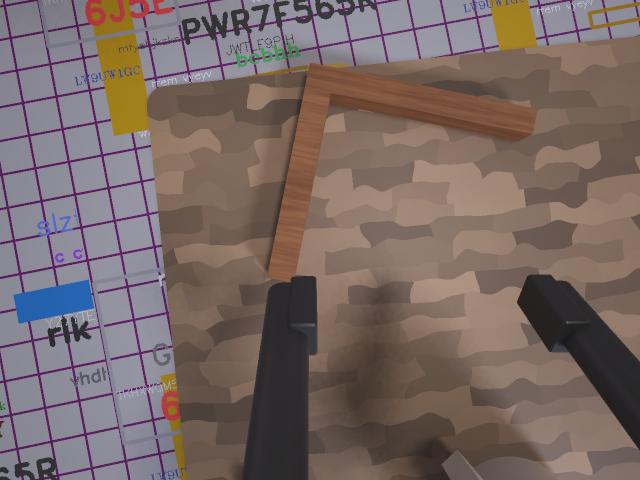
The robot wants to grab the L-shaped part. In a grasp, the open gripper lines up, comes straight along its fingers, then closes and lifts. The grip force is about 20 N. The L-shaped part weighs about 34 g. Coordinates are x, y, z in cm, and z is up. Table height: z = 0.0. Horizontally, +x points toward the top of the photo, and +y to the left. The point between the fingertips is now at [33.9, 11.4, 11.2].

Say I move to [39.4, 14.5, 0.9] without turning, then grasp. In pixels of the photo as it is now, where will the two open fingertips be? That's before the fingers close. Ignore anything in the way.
[260, 176] and [369, 176]

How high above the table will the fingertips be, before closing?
0.9 cm

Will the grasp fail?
No

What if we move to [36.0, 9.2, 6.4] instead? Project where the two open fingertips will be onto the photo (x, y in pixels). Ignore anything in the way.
[363, 231] and [507, 230]

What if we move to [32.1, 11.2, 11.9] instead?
[324, 357] and [542, 355]

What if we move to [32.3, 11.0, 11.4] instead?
[330, 343] and [538, 340]

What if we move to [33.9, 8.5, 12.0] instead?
[417, 293] and [634, 291]

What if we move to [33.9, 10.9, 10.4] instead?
[331, 287] and [522, 286]

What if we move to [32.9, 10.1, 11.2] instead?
[358, 322] and [562, 320]

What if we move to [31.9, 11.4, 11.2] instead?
[316, 355] and [521, 353]

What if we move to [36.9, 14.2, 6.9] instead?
[247, 209] and [398, 209]
